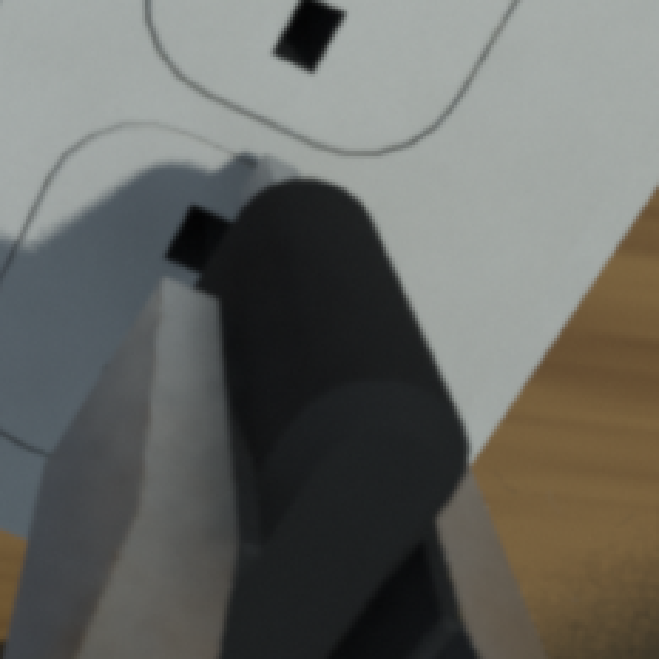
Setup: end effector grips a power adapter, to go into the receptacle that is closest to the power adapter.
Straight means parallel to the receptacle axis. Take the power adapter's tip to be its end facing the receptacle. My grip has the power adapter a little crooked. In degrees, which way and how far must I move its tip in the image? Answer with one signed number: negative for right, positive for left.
-5°
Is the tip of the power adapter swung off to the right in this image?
No.
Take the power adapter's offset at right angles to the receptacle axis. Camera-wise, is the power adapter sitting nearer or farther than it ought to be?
nearer
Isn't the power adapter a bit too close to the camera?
Yes
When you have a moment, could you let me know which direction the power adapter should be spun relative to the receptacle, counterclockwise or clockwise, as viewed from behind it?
Counterclockwise
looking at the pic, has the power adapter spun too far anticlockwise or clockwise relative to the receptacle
clockwise
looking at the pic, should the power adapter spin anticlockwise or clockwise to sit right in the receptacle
anticlockwise
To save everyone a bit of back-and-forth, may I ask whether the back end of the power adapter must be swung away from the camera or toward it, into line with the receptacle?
Toward
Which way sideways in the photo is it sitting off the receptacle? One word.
right
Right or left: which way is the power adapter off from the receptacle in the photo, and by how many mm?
Right, 6.2 mm
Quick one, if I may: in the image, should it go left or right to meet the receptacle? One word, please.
left
